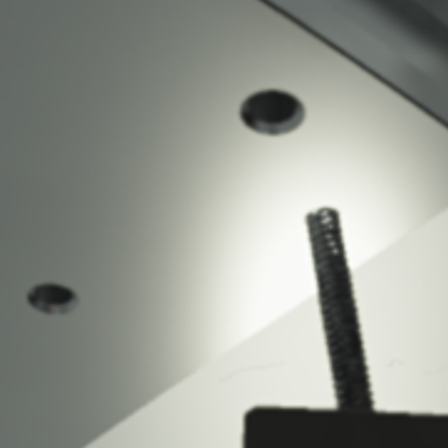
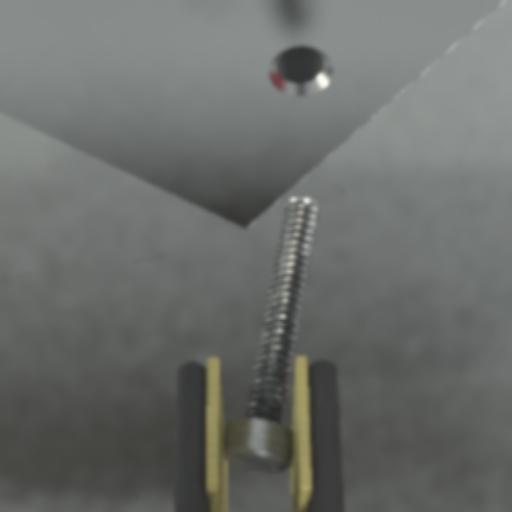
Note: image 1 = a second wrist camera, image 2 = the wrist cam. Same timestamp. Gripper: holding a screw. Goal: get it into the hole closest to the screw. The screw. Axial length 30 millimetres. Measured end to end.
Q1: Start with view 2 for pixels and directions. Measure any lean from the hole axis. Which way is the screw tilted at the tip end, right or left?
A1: Right

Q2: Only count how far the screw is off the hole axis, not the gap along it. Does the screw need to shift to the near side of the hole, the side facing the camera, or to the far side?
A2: near

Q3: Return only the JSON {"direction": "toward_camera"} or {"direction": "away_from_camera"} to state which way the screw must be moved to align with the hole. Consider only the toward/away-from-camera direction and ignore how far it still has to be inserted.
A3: {"direction": "toward_camera"}

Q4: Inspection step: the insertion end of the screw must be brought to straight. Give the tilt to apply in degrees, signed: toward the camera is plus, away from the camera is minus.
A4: -9.8°

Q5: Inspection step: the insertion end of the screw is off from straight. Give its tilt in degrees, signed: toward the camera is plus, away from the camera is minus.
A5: 9.8°

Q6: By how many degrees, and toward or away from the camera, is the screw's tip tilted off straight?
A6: 9.8 degrees, toward the camera.
